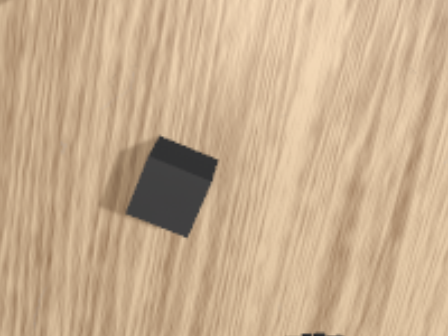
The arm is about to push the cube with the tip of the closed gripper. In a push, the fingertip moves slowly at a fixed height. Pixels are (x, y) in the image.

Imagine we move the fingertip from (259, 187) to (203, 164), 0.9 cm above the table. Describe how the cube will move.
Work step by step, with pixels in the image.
In the image, it goes mostly left.
The center of mass is at (173, 185). Projected to the push's height, it's at (175, 181).
The push's line passes above the center of mass.
Pushing left, above the center of mass, turns it counterclockwise.
Answer: It slides, and turns counterclockwise by about 30° (seen from above).
